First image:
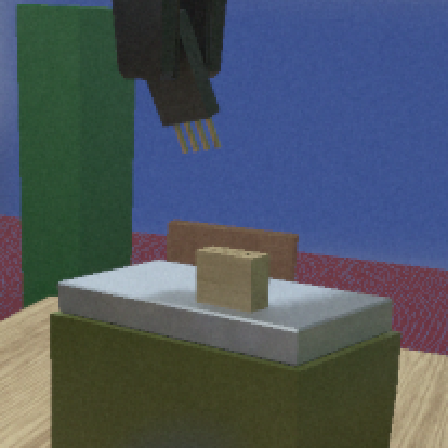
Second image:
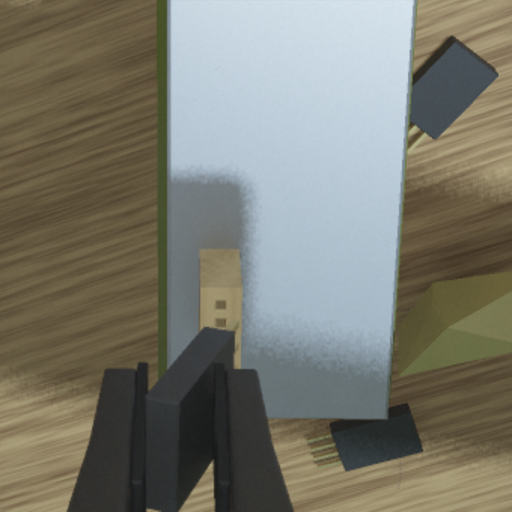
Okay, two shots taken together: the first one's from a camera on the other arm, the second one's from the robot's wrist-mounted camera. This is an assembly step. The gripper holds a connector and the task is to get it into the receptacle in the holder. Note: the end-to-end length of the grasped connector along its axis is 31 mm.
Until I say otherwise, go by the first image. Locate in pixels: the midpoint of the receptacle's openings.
x=232, y=252
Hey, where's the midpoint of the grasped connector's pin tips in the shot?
x=202, y=150
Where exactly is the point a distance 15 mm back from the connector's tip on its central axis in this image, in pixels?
x=180, y=89
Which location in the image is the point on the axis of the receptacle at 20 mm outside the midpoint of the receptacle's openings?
x=232, y=165
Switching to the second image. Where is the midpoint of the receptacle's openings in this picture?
x=220, y=333
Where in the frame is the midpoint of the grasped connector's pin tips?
x=234, y=357
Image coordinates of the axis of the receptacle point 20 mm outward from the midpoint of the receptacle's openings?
x=224, y=405
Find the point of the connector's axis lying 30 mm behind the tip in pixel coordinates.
x=163, y=452
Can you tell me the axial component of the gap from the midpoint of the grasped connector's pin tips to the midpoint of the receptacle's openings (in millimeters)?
23 mm
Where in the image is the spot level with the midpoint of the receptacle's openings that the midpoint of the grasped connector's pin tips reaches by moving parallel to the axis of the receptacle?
x=229, y=277
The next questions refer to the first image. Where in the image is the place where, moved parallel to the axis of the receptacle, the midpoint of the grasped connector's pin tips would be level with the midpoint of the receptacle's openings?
x=202, y=246
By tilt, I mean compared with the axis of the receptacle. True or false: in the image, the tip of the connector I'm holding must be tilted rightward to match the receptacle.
False
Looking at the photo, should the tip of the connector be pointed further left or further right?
It should be pointed further left.
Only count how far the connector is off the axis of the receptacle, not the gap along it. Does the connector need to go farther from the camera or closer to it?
Closer to the camera, by 8 mm.
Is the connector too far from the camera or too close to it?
Too far from the camera, by 8 mm.
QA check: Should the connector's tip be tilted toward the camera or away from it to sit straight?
The tip should be tilted 9° toward the camera.
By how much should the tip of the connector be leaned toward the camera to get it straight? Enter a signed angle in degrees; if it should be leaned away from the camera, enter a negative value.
9°
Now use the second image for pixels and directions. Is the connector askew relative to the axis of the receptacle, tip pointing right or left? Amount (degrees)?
Right, 19°
